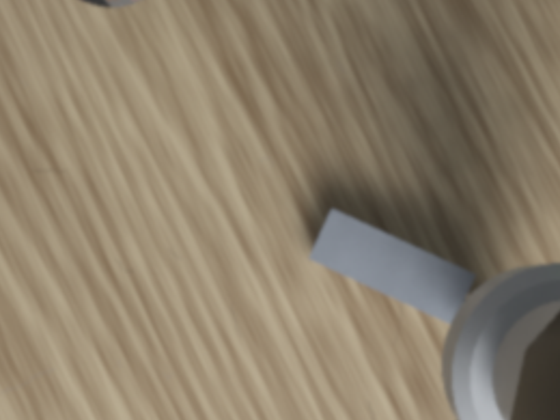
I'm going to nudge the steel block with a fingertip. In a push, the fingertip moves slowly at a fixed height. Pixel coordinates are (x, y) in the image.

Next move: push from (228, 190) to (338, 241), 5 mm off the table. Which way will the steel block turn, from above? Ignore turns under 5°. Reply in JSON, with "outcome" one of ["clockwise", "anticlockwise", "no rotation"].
{"outcome": "no rotation"}
